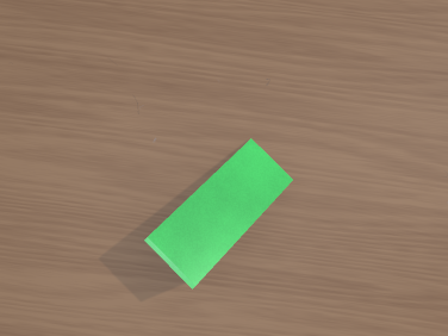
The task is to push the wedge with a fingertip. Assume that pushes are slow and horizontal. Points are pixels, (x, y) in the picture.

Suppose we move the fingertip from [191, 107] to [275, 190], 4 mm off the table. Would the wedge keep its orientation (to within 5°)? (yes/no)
no
